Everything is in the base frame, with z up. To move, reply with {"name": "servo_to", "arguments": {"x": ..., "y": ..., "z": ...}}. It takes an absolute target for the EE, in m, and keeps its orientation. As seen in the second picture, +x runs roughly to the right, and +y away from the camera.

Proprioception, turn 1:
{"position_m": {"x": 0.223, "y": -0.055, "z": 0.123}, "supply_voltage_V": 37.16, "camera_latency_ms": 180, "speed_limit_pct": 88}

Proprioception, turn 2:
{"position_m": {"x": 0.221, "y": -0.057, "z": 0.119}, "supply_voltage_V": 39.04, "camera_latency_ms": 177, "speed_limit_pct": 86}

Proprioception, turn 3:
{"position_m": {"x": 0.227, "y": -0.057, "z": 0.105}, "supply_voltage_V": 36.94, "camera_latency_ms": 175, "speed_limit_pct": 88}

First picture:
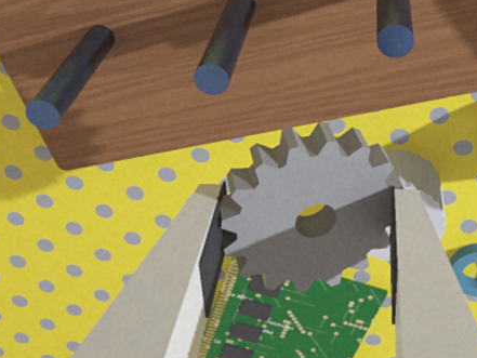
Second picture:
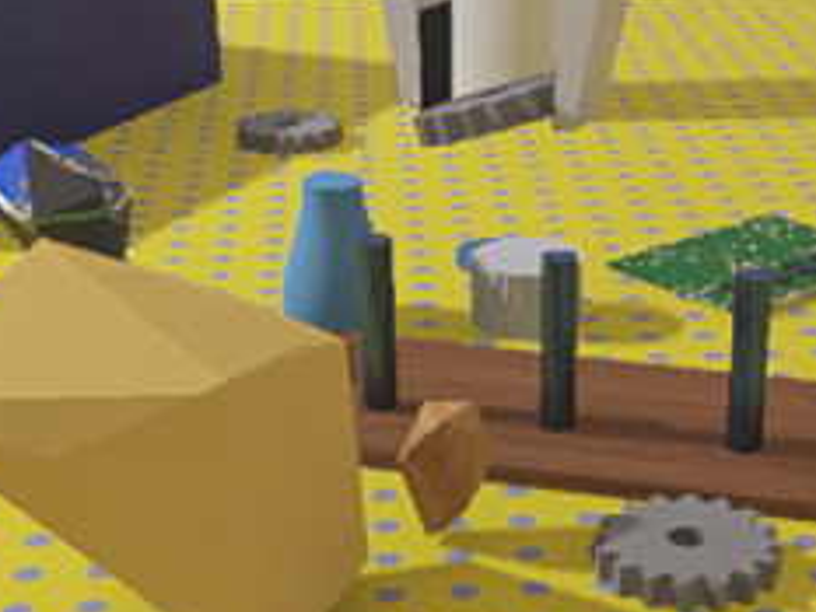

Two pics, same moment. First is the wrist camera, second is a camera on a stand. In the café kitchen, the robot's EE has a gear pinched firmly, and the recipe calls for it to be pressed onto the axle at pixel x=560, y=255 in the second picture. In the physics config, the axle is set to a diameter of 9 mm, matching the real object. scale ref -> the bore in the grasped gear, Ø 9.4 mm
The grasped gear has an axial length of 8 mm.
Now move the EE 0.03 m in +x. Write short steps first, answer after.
Now at {"x": 0.227, "y": -0.057, "z": 0.105}
Move by {"x": 0.030, "y": 0.000, "z": 0.000}
x: 0.227 + 0.030 = 0.257
y: -0.057 + 0.000 = -0.057
z: 0.105 + 0.000 = 0.105
Final answer: {"name": "servo_to", "arguments": {"x": 0.257, "y": -0.057, "z": 0.105}}
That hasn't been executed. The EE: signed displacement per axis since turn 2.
{"x": 0.006, "y": 0.000, "z": -0.014}
